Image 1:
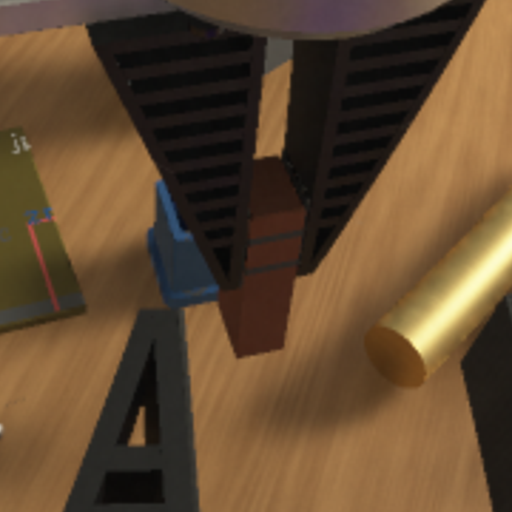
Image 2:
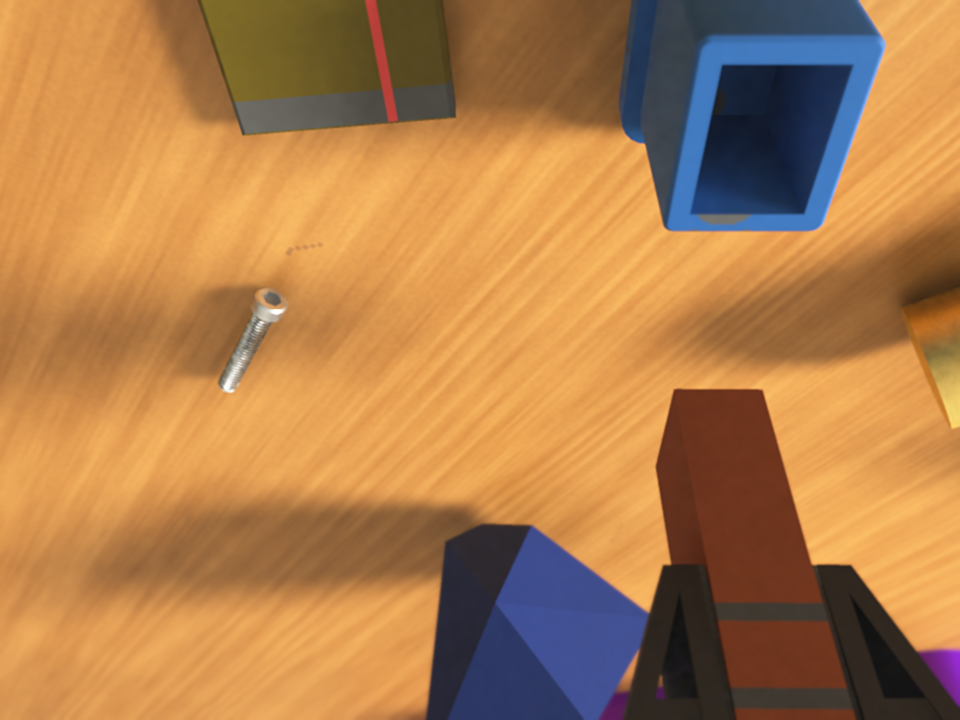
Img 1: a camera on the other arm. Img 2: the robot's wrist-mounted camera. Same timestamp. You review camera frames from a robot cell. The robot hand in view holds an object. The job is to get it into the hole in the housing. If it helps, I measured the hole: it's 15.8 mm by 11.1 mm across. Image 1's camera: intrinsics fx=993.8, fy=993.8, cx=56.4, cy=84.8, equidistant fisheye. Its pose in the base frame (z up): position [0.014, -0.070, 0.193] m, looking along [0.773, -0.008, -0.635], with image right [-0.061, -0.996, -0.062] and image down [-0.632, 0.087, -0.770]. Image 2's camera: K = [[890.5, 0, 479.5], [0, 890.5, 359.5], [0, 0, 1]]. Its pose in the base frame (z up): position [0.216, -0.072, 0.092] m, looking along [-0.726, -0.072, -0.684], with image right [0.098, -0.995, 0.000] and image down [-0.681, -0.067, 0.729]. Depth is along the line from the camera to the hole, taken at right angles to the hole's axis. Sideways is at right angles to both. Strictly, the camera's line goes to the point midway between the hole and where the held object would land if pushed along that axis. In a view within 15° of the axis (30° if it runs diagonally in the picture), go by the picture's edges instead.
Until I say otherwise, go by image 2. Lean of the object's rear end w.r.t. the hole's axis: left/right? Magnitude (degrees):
0 degrees
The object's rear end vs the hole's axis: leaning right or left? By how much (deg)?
0 degrees
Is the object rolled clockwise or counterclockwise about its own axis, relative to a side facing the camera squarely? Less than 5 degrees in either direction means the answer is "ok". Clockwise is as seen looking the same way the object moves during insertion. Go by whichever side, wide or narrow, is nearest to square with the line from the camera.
clockwise
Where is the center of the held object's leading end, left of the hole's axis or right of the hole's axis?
left
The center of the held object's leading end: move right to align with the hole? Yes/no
yes
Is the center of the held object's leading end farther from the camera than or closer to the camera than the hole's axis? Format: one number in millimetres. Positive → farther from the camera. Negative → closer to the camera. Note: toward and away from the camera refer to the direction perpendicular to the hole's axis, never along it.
36.4
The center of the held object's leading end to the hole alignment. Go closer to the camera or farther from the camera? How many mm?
closer, 36.4 mm
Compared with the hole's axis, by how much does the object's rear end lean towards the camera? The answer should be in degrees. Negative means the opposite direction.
0
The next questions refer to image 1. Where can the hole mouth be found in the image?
x=196, y=204
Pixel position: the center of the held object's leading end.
x=249, y=327
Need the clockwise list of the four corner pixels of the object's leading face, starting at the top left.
x=219, y=306, x=261, y=298, x=280, y=349, x=237, y=358
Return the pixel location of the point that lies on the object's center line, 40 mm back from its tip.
x=264, y=194
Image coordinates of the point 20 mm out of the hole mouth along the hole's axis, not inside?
x=199, y=142
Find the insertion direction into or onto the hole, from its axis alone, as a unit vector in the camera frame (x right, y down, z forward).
[0.06, 0.77, 0.63]
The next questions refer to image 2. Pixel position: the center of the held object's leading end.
x=705, y=427
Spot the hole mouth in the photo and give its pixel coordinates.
x=765, y=144
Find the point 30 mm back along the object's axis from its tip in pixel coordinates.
x=756, y=664
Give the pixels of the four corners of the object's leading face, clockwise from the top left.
x=676, y=388, x=757, y=389, x=732, y=462, x=658, y=461
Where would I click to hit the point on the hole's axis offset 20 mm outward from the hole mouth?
x=824, y=294
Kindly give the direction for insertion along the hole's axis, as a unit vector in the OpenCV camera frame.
[0.00, -0.73, 0.68]
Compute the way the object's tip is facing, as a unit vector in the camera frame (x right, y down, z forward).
[0.01, -0.73, 0.69]
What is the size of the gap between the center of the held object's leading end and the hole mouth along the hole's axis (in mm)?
1.6 mm
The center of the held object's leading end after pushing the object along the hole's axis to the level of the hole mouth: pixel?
x=703, y=416
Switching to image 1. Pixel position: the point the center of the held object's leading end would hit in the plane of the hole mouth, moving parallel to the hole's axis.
x=248, y=332
